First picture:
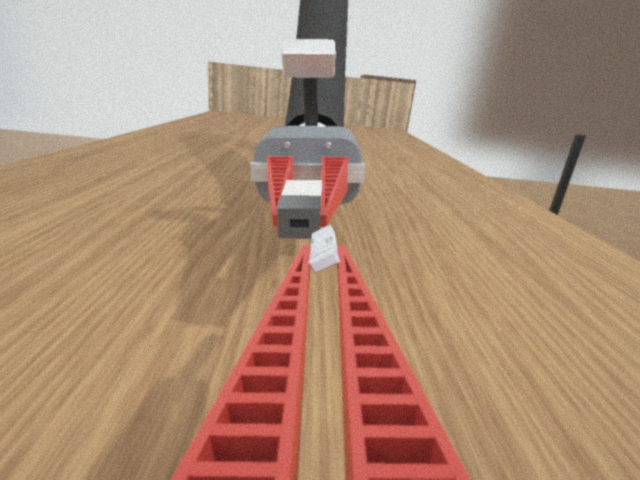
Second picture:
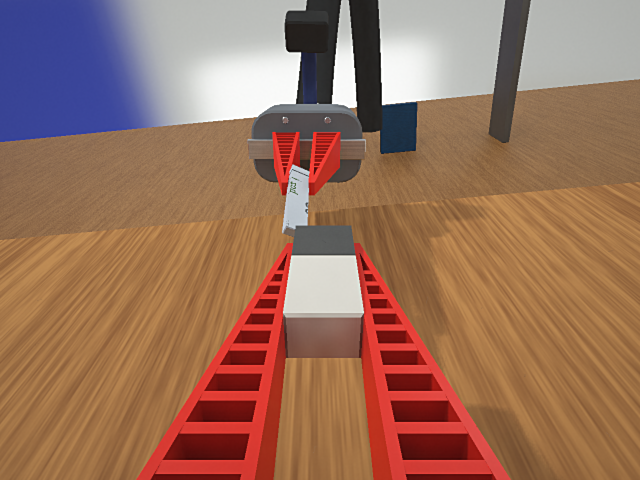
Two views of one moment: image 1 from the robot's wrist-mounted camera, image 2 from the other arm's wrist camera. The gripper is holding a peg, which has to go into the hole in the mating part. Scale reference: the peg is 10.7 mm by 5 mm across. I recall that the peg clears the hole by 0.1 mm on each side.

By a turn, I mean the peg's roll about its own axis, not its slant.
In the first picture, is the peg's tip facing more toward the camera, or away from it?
Away

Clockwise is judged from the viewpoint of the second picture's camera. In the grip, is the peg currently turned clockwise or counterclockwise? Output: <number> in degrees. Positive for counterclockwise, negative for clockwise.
-26
